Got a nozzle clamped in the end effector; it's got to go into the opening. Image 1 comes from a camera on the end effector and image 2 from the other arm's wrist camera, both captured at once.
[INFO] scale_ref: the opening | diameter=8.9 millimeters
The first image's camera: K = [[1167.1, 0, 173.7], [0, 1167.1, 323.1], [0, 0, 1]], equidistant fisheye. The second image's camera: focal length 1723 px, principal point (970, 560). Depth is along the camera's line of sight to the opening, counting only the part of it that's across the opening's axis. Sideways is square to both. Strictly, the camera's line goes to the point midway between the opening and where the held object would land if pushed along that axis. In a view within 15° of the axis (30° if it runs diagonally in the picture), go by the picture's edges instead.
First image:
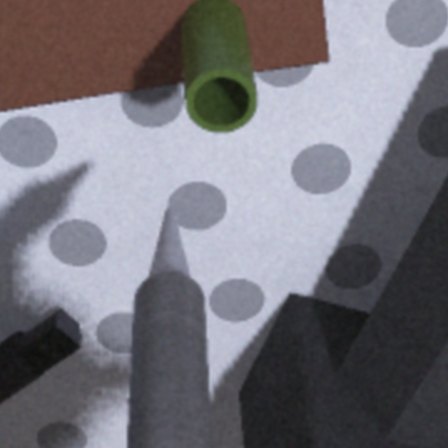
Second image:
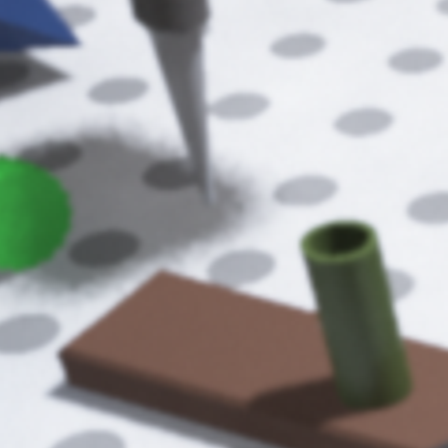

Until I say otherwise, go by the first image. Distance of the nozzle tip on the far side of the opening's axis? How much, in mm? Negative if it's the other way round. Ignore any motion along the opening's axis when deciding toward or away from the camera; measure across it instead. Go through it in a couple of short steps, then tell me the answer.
The first image: tip at (169, 211), opening at (221, 101)
The second image: tip at (208, 202), opening at (339, 239)
Let g be the gap along the axis, d the offset away from the first image's camera, and s the offset to the right in the first image
s ≈ -9.2 mm
In the first image it looks 16.1 mm out along the axis: 0.49 g + 0.87 d + 0.04 s = 16.1
In the second image it looks 8.0 mm out along the axis: 0.85 g - 0.36 d - 0.39 s = 8.0
Solving: g = 10.7 mm, d = 12.9 mm
So: +12.9

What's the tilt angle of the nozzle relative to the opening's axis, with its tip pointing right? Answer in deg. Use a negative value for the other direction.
0

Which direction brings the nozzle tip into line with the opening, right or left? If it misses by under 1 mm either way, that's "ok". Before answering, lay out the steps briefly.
Tip at (169, 211), opening at (221, 101)
Gap along the axis ≈ 10.7 mm
Pushed straight in, it lands at (168, 174)
Its miss has a component of 57.5 px left
Scale that way ≈ 6.25 px/mm
Offset = 57.5 / 6.25 = 9.2 mm
So: right

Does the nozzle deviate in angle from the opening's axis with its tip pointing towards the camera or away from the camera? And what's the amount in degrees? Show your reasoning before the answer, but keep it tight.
If it were straight, the nozzle would be seen about 35° from end-on
It's seen about 28° from end-on
Its rear end leans 35 - 28 = 7° towards the camera, so its tip points away from the camera
So: away, 7°
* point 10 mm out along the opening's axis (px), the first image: (225, 134)
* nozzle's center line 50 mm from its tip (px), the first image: (169, 406)
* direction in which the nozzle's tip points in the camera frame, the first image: [0.00, -0.55, 0.84]
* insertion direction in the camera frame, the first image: [-0.02, -0.65, 0.76]
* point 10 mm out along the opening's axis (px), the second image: (324, 181)
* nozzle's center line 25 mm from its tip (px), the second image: (175, 28)
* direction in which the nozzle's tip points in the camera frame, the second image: [-0.09, 0.79, 0.60]
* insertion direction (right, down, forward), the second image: [-0.04, 0.72, 0.69]
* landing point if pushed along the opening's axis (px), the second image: (228, 266)

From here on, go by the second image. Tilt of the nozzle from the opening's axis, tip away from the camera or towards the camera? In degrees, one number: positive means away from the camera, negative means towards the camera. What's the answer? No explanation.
-5

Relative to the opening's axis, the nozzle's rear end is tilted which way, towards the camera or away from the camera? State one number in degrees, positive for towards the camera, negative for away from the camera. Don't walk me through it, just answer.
-5
